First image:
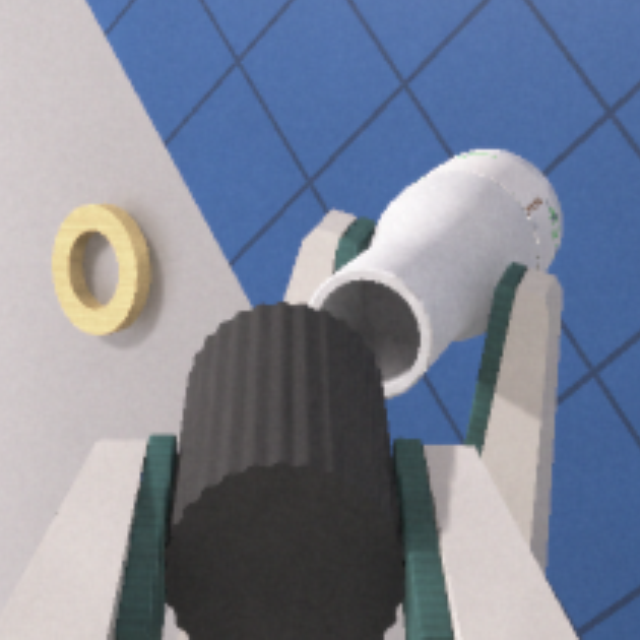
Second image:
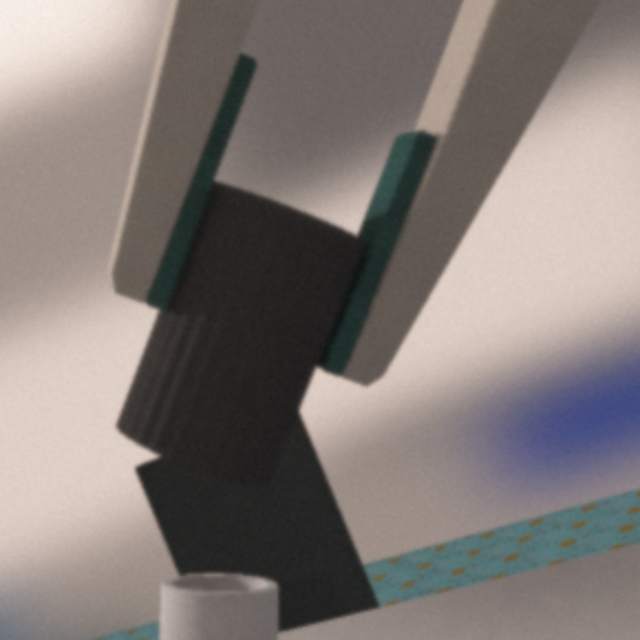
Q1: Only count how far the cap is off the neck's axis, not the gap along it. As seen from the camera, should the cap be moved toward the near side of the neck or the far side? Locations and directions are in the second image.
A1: far
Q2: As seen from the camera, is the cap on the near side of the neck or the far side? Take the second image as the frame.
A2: near
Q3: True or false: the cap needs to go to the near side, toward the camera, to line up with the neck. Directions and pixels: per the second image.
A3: False
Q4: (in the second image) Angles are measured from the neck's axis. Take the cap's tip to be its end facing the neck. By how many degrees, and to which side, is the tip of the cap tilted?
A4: 20° to the left
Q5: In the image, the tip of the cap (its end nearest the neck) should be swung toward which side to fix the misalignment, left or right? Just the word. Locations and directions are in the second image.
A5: right
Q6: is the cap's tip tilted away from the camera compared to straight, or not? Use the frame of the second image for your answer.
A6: yes
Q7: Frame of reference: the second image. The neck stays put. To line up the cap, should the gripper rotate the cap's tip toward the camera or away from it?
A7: Rotate the tip 7° toward the camera.
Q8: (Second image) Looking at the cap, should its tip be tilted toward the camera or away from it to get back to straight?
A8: toward
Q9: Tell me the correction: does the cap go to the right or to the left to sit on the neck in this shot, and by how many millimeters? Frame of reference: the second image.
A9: To the right, 3.1 millimeters
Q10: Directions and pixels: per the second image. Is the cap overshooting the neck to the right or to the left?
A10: left
